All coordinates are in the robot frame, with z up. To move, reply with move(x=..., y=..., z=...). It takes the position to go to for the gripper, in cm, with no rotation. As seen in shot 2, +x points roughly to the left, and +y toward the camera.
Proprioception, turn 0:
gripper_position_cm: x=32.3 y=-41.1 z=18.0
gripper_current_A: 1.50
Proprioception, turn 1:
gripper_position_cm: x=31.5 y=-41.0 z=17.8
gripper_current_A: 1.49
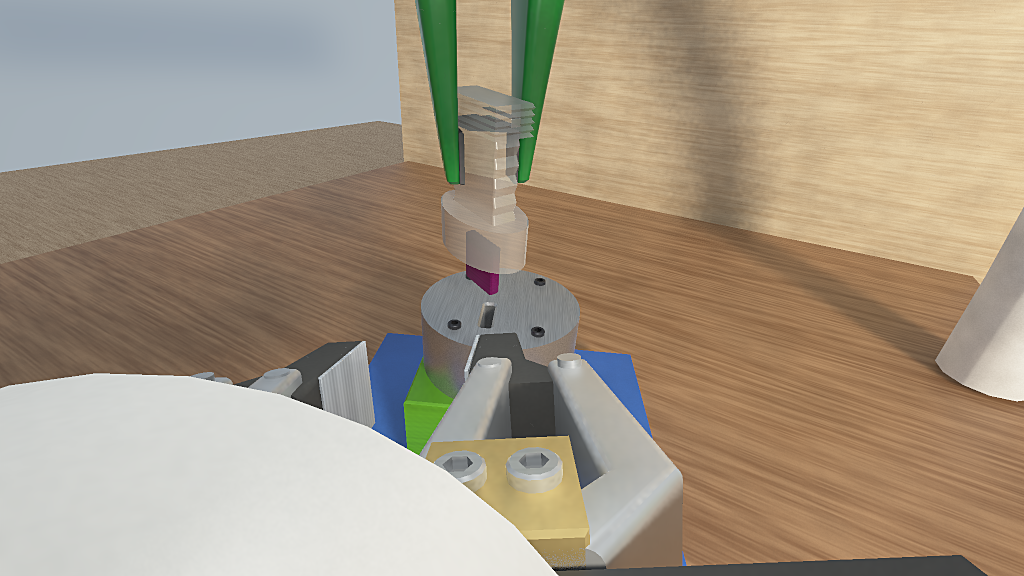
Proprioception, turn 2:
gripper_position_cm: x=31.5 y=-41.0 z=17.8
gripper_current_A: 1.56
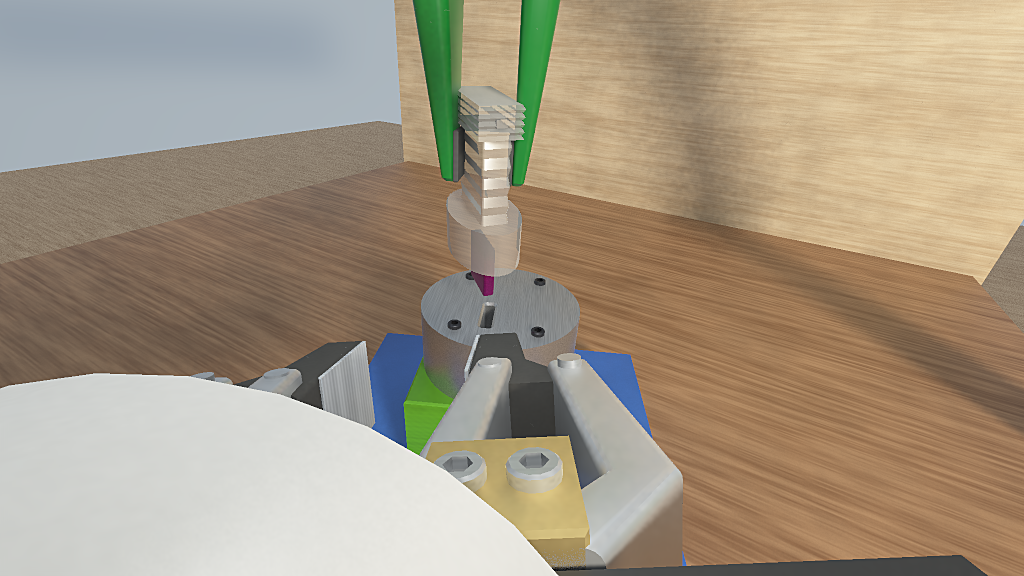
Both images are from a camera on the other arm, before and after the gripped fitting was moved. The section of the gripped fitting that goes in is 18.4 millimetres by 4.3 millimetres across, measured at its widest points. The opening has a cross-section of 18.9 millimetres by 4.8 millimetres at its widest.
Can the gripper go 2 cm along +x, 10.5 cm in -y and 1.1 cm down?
move(x=33.5, y=-51.5, z=16.7)
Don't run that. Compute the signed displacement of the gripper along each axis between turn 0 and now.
x=-0.8 y=0.1 z=-0.2
